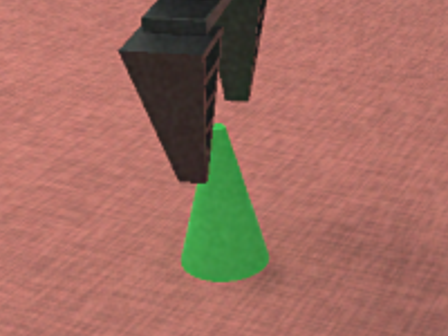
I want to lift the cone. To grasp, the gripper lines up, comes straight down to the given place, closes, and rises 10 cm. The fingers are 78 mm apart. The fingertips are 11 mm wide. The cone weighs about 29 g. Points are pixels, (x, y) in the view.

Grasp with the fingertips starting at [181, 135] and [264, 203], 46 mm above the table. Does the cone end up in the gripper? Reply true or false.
true
